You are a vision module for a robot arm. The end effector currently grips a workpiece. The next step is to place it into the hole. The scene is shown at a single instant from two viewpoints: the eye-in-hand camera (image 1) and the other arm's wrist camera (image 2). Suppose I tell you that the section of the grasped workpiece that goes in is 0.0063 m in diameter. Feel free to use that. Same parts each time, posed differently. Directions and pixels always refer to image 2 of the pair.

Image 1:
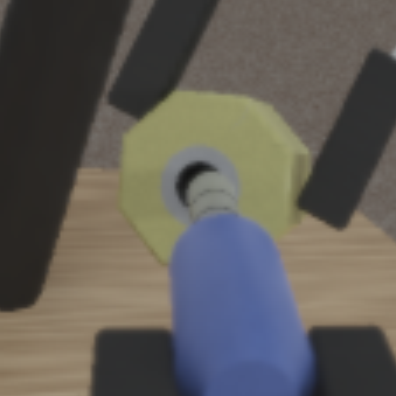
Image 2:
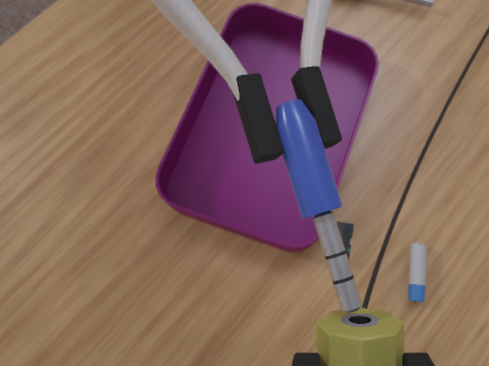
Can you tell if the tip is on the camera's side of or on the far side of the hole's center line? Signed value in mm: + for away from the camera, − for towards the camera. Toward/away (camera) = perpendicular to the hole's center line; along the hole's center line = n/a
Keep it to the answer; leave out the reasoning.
-0.3
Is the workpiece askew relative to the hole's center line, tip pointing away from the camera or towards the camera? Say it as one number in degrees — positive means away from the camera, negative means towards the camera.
-7
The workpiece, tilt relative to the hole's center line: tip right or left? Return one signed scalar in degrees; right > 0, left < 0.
+17
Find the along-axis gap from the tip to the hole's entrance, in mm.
2.9

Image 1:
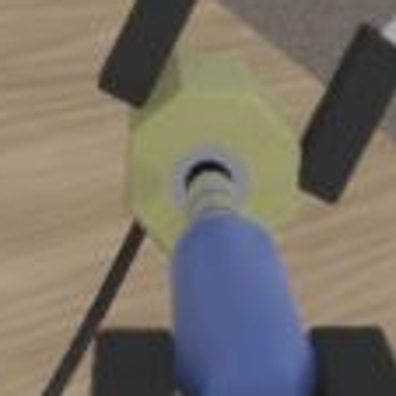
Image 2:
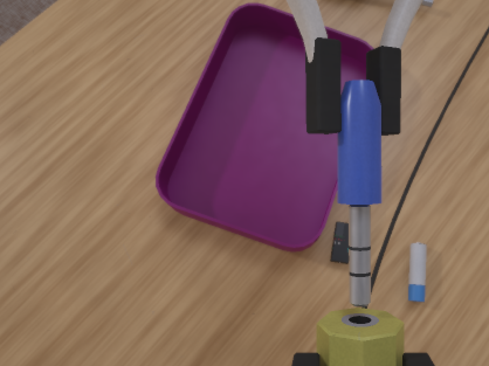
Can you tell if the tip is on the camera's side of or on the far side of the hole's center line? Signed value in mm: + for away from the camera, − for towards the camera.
0.0
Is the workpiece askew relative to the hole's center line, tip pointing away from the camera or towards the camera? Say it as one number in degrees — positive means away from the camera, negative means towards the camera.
0
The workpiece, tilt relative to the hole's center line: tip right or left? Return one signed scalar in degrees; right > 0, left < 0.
0
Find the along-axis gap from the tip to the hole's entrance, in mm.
4.6

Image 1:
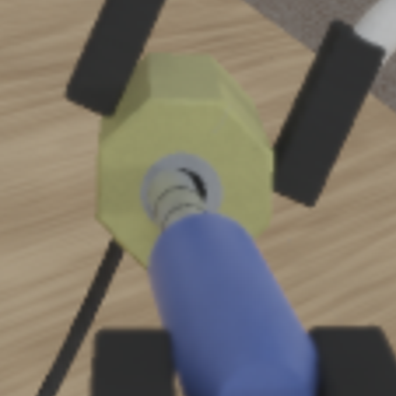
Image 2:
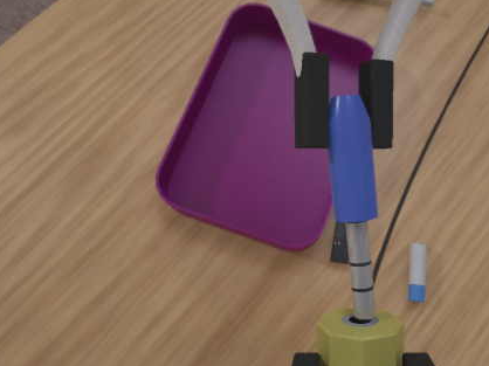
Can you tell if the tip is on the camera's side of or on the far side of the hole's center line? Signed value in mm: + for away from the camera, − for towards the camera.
+0.2
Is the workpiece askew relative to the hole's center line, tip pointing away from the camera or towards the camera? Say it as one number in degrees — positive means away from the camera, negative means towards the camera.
+3
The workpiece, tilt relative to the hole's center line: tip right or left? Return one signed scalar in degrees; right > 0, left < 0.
+5
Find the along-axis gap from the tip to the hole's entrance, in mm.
0.5
